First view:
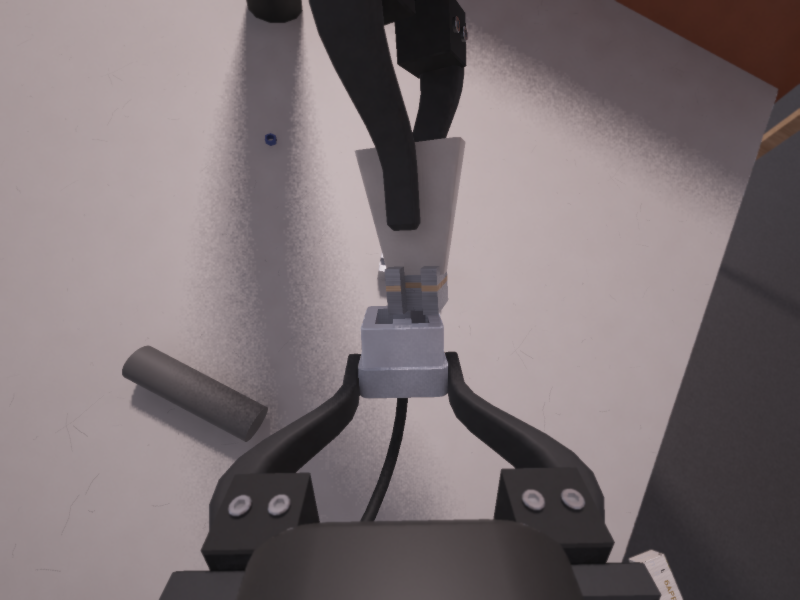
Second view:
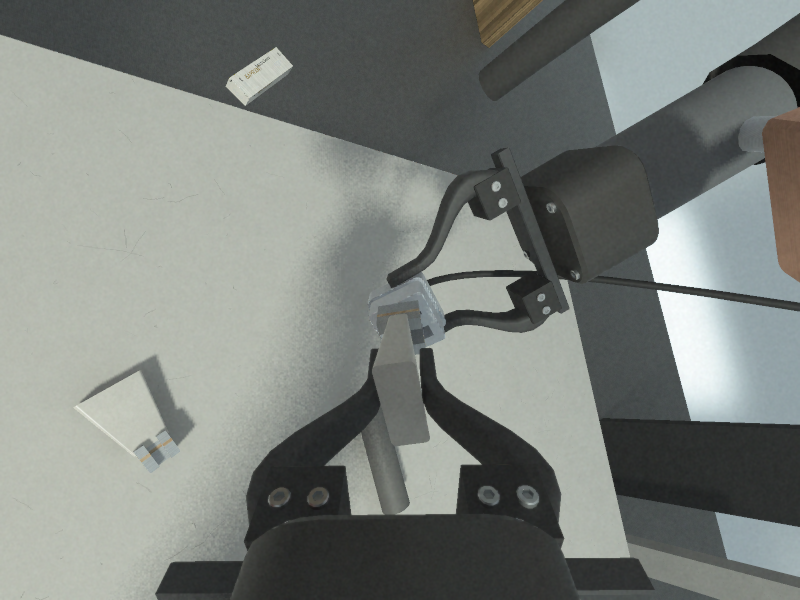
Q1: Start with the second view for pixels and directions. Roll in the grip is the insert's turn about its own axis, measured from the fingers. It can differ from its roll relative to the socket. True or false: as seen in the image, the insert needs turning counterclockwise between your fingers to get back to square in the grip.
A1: False
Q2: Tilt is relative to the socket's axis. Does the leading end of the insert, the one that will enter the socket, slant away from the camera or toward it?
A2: toward
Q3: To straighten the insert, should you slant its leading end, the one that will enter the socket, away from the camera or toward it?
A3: away
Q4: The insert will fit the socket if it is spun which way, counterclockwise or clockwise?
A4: counterclockwise
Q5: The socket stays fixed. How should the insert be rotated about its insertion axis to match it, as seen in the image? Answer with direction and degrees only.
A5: counterclockwise 18 degrees
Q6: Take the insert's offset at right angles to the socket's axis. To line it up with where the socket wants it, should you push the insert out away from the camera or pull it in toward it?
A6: Push out
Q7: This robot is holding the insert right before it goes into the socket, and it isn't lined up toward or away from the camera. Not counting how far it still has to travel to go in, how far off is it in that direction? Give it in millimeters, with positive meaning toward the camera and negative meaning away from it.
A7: +5.7 mm
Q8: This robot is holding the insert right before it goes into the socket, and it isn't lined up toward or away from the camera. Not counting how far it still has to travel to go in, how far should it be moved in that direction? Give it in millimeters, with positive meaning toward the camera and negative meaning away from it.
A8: -5.7 mm
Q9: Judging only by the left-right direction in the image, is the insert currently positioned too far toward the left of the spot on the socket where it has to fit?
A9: Yes
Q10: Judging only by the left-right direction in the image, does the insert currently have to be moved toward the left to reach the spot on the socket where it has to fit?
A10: No
